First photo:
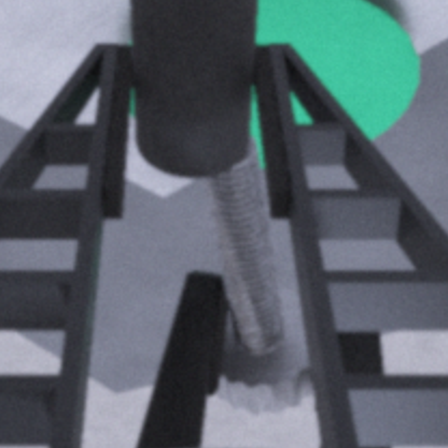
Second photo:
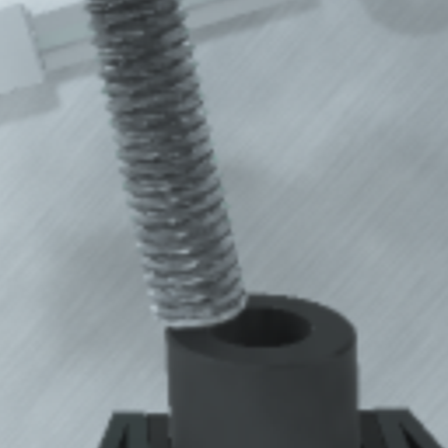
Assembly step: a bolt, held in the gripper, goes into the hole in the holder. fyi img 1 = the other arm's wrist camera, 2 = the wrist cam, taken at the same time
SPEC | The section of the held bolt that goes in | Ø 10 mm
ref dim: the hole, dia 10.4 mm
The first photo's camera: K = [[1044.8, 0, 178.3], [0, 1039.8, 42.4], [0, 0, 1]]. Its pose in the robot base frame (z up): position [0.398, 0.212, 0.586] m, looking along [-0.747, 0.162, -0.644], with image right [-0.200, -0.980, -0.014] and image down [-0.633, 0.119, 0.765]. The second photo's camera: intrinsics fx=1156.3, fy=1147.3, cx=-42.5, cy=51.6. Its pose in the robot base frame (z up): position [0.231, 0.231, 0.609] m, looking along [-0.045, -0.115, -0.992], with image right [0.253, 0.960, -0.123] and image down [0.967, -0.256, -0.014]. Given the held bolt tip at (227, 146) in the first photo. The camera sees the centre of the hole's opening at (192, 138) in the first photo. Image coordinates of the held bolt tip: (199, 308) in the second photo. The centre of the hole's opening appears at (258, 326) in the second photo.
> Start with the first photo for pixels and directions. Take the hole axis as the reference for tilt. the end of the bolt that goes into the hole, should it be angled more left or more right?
right
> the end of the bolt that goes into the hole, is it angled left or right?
left
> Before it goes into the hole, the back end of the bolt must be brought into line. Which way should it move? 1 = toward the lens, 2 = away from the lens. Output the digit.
2
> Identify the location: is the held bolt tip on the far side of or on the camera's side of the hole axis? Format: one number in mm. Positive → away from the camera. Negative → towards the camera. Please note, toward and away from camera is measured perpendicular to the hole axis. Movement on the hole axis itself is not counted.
0.4
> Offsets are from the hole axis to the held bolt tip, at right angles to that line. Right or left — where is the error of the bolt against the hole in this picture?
Right
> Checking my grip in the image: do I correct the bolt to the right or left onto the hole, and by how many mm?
Left, 5.8 mm
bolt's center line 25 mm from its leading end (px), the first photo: (245, 246)
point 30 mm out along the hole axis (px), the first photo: (191, 255)
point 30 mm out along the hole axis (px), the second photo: (247, 37)
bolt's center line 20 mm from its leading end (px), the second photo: (159, 123)
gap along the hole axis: 2.1 mm
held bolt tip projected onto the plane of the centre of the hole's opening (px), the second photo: (200, 327)
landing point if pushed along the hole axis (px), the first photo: (227, 137)
